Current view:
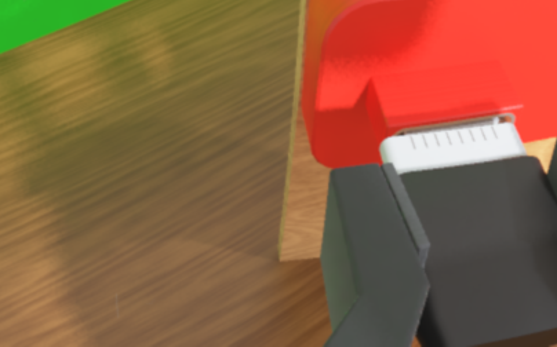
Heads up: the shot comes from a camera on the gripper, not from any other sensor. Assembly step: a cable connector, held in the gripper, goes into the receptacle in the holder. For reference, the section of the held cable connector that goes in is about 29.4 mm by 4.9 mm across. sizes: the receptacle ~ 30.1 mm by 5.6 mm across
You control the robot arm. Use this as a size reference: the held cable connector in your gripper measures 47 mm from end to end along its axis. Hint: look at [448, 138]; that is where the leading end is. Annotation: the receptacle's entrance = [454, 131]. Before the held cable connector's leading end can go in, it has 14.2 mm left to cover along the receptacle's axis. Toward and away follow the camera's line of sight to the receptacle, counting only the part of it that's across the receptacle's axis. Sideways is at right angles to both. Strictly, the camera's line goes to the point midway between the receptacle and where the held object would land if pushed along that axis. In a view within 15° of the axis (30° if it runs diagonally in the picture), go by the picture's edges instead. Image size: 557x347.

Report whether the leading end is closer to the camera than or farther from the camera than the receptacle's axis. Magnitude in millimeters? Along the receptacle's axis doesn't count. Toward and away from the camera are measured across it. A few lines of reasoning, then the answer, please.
Leading end at [448, 138], receptacle at [454, 131]
Gap along the axis ≈ 14.2 mm
Pushed straight in, it lands at [428, 89]
Its miss has a component of 49.6 px closer to the camera
Scale that way ≈ 2.77 px/mm
Offset = 49.6 / 2.77 = 17.9 mm
So: closer, 17.9 mm
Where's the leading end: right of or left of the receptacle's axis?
left
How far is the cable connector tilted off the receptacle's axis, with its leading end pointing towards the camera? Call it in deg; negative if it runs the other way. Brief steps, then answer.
If it were straight, the cable connector would be seen about 53° from end-on
It's seen about 52° from end-on
Its rear end leans 53 - 52 = 1° closer to the camera, so its leading end points farther from the camera
So: -1
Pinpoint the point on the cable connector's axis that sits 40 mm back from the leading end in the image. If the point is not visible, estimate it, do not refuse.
[507, 310]
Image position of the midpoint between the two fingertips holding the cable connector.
[467, 194]
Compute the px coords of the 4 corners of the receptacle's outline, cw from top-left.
[396, 132], [513, 114], [507, 130], [392, 148]
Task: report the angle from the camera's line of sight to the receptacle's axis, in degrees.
53°
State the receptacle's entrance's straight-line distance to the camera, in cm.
17.1 cm
